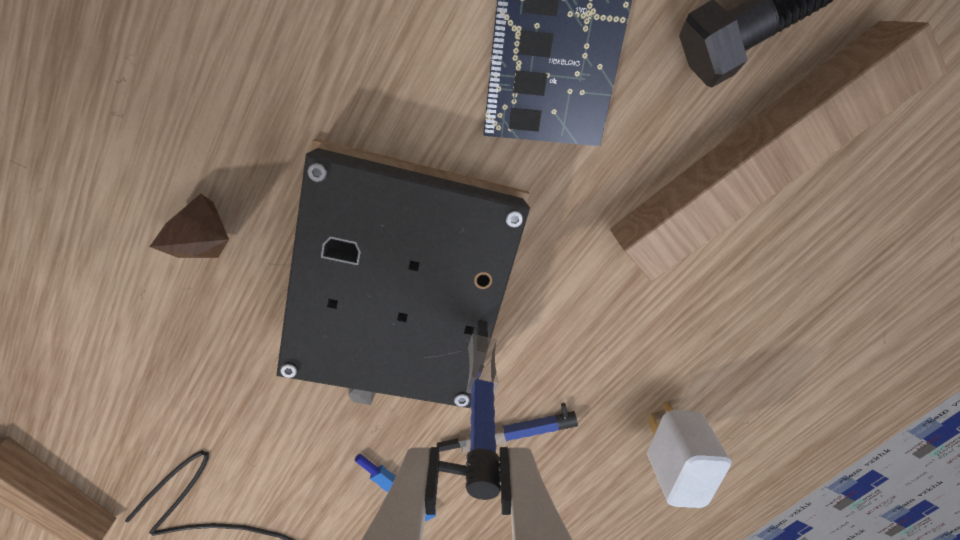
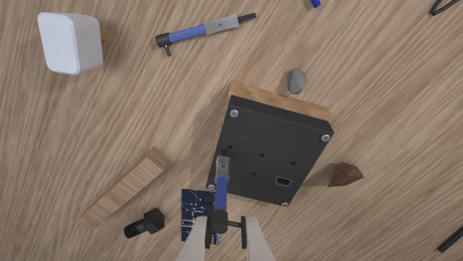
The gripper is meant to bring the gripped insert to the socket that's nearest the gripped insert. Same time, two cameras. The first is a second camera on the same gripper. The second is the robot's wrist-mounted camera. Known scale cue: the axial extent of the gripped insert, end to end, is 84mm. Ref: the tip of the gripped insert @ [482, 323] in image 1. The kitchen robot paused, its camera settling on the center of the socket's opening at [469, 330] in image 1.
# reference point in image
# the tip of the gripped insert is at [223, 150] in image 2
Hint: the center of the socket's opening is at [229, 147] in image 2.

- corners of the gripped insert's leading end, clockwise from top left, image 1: [478, 319], [487, 321], [485, 328], [476, 326]
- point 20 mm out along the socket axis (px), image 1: [472, 354]
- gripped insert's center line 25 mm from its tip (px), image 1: [482, 359]
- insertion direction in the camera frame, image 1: [-0.08, -0.35, 0.93]
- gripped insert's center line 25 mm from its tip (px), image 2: [222, 167]
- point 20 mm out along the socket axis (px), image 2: [227, 162]
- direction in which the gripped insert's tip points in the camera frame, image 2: [0.00, -0.46, 0.89]
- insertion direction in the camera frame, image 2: [0.08, -0.55, 0.83]
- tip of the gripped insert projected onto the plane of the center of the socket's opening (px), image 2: [223, 150]
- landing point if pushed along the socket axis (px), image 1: [481, 323]

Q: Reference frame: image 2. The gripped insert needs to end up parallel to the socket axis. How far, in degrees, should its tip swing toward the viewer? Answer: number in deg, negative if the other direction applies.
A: 7.0

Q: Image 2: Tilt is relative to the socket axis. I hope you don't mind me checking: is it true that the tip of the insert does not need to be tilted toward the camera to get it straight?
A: No

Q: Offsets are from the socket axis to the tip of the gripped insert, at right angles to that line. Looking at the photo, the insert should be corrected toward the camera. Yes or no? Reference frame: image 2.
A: Yes

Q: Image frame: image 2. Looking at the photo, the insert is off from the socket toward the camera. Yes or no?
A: No

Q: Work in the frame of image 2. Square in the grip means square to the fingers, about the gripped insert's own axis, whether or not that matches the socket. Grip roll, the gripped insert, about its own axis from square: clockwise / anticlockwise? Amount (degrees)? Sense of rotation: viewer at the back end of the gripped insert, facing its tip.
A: Unclear from this view: somewhere between 26.0° clockwise and 4.0° anticlockwise. A closer look or another angle would help.

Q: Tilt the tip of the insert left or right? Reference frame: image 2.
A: Right

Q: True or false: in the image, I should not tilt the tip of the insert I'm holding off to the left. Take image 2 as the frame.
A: True

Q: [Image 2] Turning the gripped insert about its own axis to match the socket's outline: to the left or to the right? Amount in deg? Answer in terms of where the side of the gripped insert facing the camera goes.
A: Unclear from this view: probably between 5.0° left and 25.0° right. A closer look or another angle would help.
